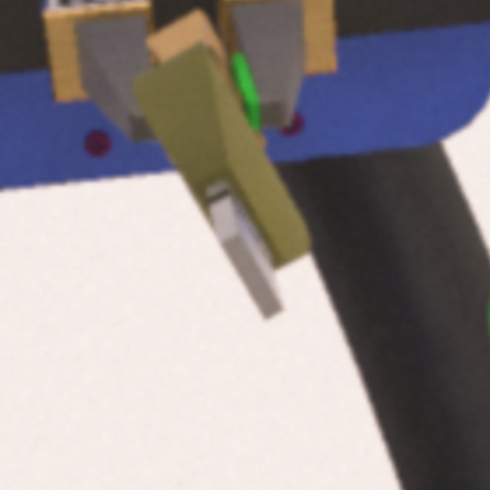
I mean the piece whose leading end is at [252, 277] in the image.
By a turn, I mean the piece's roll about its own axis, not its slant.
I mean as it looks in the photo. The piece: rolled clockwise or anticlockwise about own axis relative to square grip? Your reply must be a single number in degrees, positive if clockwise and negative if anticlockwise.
-23.7
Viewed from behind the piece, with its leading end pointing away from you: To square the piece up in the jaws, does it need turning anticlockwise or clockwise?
Anticlockwise
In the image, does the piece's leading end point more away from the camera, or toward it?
Toward
